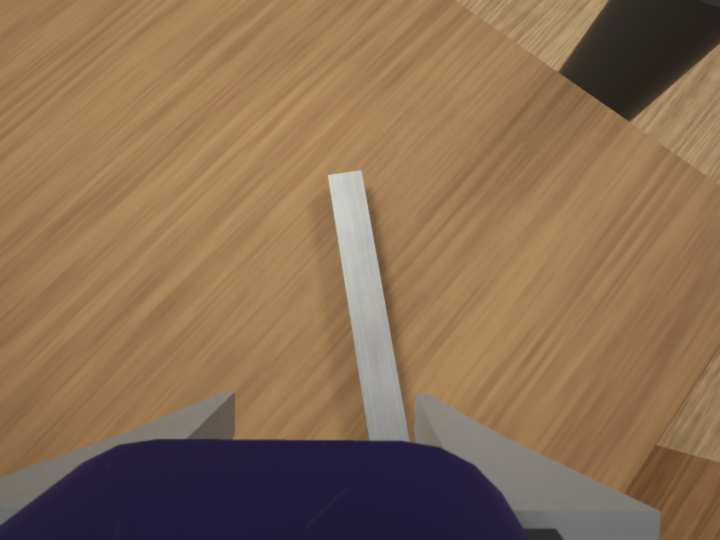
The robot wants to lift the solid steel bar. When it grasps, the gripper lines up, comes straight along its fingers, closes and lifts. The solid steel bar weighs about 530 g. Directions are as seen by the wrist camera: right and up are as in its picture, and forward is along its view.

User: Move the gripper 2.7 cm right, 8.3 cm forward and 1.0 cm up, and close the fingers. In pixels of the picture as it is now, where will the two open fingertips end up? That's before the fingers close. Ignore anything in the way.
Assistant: (330, 340) and (442, 341)

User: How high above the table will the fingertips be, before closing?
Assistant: 0.9 cm

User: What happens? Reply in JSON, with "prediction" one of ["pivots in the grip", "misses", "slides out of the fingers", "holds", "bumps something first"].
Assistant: {"prediction": "holds"}

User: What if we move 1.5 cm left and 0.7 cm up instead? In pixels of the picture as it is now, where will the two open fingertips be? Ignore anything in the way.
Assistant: (190, 391) and (370, 392)

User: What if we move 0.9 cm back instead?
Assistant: (226, 423) and (418, 424)

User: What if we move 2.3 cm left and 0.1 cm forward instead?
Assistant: (171, 411) and (349, 412)

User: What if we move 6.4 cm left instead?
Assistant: (48, 412) and (229, 414)
